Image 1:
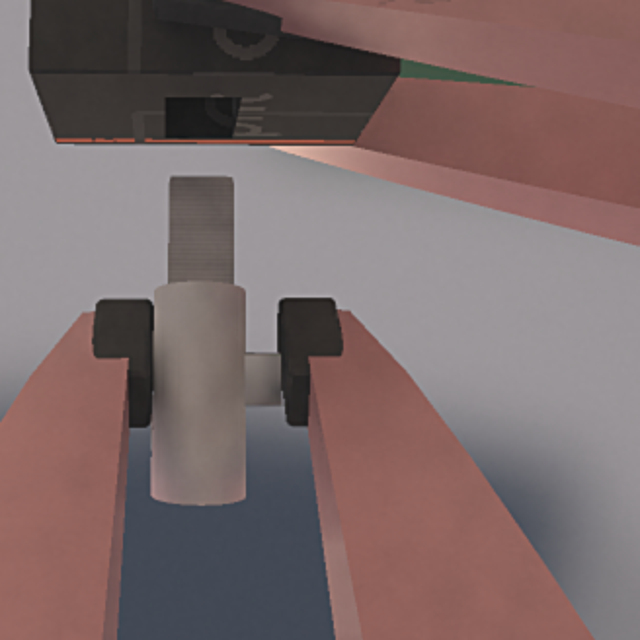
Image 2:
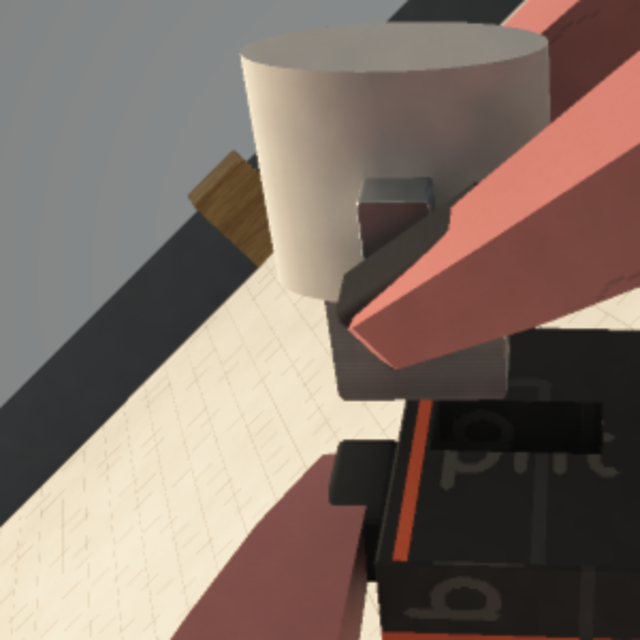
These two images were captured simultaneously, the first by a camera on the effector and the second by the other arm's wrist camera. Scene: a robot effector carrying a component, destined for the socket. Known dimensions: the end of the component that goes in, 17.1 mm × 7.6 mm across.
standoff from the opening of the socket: 6.3 mm
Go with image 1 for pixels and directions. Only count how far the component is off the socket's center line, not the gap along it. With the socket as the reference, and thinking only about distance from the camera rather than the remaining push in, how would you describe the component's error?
Further from the camera than the target
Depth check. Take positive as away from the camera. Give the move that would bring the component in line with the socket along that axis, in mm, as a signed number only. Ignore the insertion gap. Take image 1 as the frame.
-9.5
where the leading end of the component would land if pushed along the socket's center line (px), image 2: [429, 424]
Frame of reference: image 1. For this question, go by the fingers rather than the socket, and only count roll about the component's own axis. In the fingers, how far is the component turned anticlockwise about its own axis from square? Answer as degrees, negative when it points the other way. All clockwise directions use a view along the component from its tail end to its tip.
-0.4
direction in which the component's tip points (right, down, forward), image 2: [0.04, 0.84, 0.54]
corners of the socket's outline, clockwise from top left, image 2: [437, 398], [602, 402], [603, 454], [429, 450]
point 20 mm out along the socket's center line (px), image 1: [201, 288]
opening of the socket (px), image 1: [200, 119]
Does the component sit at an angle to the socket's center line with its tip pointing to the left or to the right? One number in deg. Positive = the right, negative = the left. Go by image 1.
0.5
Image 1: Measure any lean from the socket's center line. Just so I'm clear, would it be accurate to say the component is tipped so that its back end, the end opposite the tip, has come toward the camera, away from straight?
No
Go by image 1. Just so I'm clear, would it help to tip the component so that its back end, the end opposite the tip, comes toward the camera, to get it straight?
Yes
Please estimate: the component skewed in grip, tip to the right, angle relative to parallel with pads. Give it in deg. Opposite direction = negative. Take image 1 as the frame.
0.9
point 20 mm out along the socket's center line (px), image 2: [517, 268]
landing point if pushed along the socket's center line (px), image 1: [200, 139]
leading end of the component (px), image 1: [200, 188]
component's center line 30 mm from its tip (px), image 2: [400, 115]
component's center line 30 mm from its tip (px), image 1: [198, 435]
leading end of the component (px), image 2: [426, 378]
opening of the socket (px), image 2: [518, 425]
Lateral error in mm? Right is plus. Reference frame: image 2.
-9.5 mm
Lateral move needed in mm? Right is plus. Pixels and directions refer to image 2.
9.5 mm
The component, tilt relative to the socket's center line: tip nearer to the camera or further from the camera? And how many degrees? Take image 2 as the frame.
nearer, 0.7°
